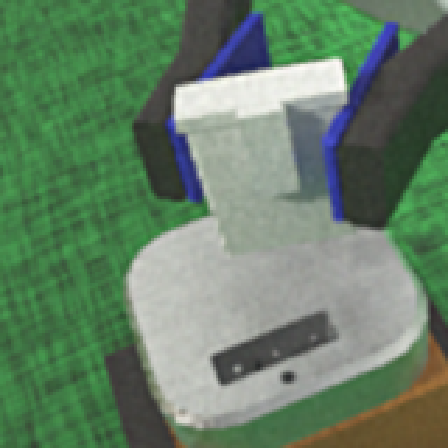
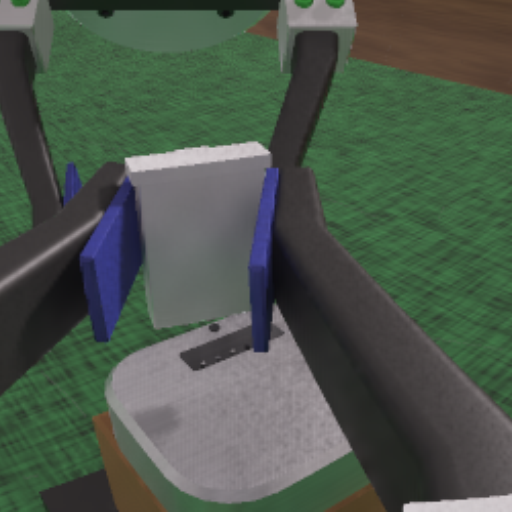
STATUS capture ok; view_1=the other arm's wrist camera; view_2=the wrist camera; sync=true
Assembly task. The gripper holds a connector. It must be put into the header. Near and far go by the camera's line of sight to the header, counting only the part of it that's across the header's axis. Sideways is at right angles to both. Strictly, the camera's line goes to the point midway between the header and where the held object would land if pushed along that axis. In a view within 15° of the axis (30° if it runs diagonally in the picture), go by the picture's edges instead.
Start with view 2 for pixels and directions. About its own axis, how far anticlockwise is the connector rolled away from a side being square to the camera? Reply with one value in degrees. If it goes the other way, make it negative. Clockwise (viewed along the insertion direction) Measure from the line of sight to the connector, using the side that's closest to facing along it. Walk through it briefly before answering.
Across its lower end, its midline runs from [151, 321] to [265, 299]
Square to the camera, that would run from [150, 314] to [269, 306]
So it's rolled about 13° anticlockwise
So: 13
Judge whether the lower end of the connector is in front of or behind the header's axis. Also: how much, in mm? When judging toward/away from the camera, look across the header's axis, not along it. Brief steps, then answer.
View 2: lower end at [209, 311], header at [232, 344]
View 1: lower end at [290, 231], header at [273, 347]
Let g be the gap along the axis, d the offset away from view 2's camera, and s the offset to the right in view 2
s ≈ -3.2 mm
In view 2 it looks 5.3 mm out along the axis: 0.8 g + 0.6 d + 0.01 s = 5.3
In view 1 it looks 14.3 mm out along the axis: 0.6 g - 0.74 d + 0.32 s = 14.3
Solving: g = 13.8 mm, d = -9.5 mm
So: in front, 9.5 mm
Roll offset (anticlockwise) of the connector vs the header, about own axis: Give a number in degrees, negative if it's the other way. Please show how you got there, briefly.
Across its lower end, its midline runs from [151, 321] to [265, 299]
Matched to the header, that would run from [156, 329] to [258, 293]
So it's rolled about 15° clockwise
So: -15
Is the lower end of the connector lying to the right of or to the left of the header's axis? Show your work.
Lower end at [209, 311], header at [232, 344]
Gap along the axis ≈ 13.9 mm
Pushed straight in, it lands at [216, 380]
Its miss has a component of 19.1 px to the left
Scale that way ≈ 6.04 px/mm
Offset = 19.1 / 6.04 = 3.2 mm
So: left
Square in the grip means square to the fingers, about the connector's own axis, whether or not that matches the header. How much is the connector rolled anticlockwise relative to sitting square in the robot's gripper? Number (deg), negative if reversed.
24
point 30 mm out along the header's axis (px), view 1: [229, 195]
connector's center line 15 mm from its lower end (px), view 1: [272, 151]
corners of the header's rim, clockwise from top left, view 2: [176, 353], [266, 318], [286, 333], [194, 372]
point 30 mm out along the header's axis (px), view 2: [221, 188]
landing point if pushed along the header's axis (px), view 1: [304, 295]
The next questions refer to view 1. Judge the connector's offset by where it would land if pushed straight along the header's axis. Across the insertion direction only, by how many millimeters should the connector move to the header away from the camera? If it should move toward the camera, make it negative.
-7.8 mm
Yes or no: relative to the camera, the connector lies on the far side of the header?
Yes
